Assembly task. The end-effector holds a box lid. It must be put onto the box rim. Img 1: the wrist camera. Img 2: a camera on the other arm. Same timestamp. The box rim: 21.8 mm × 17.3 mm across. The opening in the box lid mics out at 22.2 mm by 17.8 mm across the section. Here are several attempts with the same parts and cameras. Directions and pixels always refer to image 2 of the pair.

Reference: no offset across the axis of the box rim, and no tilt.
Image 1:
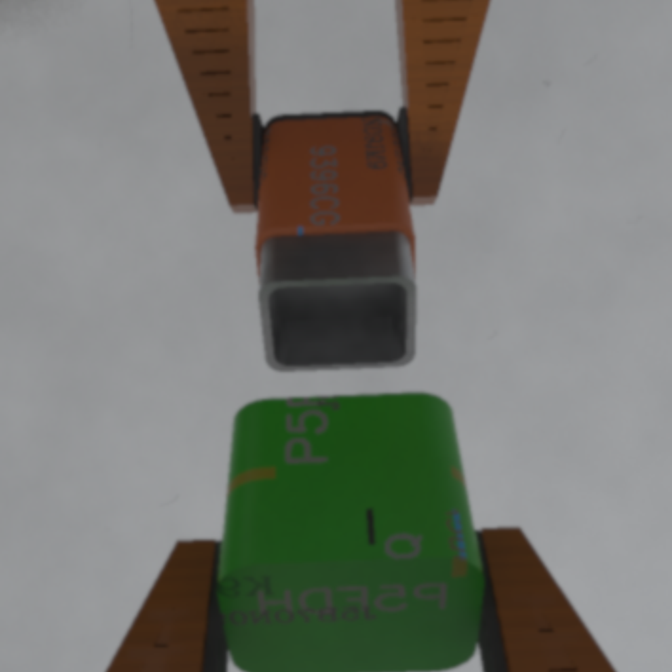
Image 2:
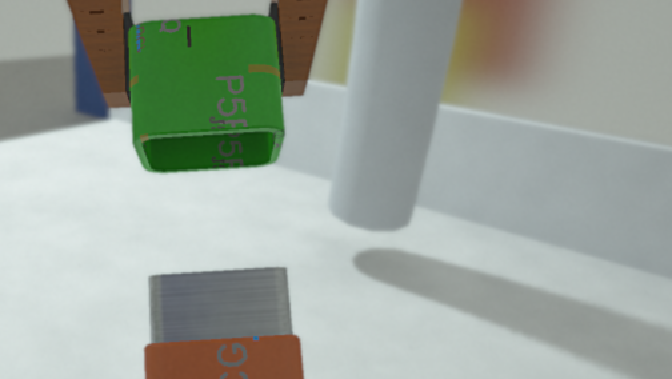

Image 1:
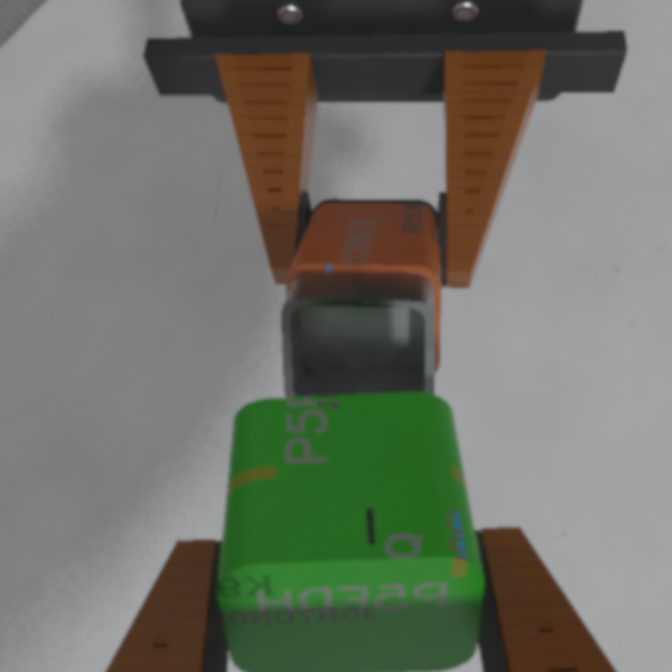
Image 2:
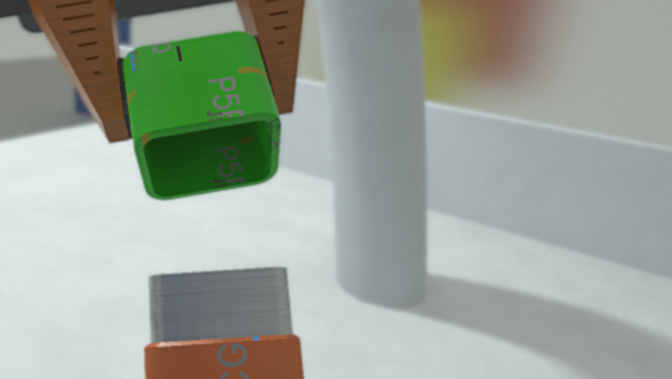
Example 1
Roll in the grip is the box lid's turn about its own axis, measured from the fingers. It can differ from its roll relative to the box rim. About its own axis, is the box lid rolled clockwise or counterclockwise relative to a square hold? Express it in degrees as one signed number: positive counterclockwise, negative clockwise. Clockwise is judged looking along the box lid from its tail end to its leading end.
0
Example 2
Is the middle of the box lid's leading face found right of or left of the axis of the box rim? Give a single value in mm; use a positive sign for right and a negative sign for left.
0
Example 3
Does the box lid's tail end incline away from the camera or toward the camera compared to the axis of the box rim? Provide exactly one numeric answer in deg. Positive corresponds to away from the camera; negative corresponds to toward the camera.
18
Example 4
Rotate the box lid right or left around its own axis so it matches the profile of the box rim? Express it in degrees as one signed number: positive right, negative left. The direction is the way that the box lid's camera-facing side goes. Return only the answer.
0
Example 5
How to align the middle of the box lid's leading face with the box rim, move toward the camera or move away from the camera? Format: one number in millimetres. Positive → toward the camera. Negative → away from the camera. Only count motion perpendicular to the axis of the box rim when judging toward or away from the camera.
2
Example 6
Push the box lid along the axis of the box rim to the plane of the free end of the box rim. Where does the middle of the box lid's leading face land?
(218, 279)
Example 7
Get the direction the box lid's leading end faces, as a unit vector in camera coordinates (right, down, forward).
[0.17, 0.83, -0.53]

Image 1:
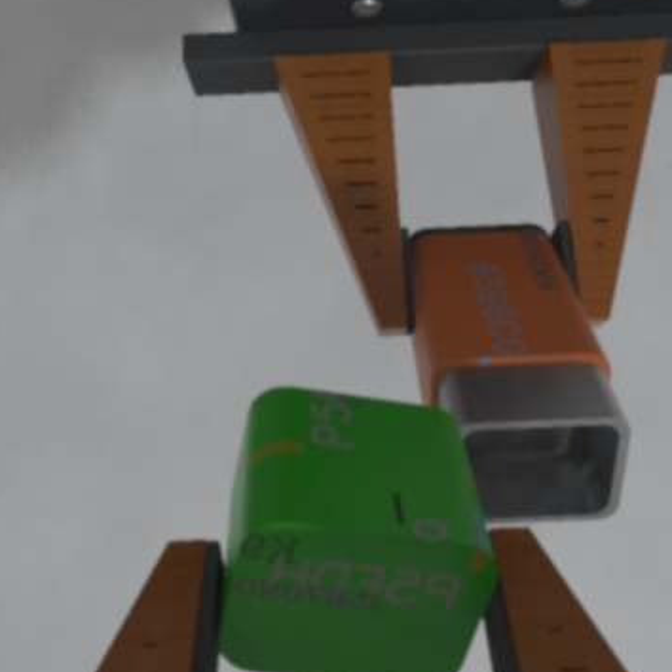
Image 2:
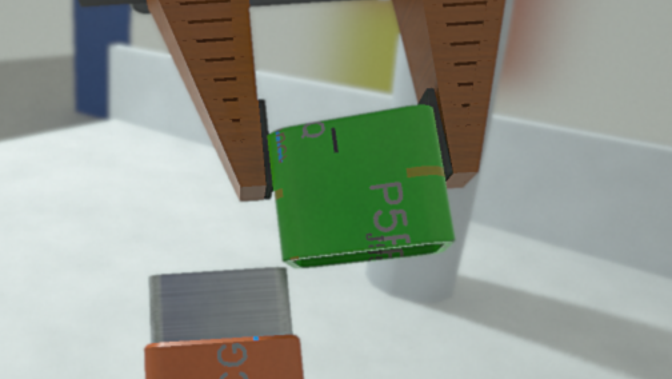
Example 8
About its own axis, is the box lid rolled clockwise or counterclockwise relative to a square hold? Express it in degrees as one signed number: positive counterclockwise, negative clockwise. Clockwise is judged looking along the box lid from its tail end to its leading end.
-14
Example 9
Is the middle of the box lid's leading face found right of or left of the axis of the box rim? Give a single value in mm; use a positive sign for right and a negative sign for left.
24
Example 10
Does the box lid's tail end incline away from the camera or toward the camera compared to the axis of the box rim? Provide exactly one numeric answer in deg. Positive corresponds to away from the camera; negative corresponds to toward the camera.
-3
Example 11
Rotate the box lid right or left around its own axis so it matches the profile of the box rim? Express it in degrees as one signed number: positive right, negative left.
14
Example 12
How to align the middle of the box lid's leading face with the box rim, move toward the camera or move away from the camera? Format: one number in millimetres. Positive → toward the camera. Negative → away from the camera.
-1
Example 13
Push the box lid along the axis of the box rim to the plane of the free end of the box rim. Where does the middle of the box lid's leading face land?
(367, 264)
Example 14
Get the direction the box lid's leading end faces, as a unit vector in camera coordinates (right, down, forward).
[0.09, 0.98, -0.20]
